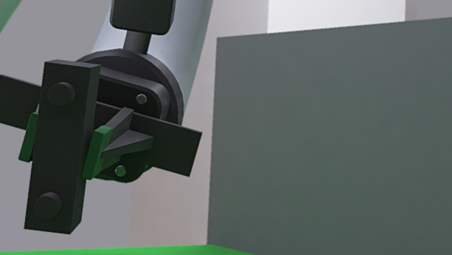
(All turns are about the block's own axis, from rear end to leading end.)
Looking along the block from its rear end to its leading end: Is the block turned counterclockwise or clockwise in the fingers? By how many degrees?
Clockwise, 9°
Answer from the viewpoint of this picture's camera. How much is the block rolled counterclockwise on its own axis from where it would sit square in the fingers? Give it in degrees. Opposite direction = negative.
9
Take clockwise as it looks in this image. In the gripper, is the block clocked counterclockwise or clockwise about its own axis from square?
Counterclockwise
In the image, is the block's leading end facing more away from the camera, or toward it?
Toward
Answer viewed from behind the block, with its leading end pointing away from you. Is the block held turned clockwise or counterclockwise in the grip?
Clockwise
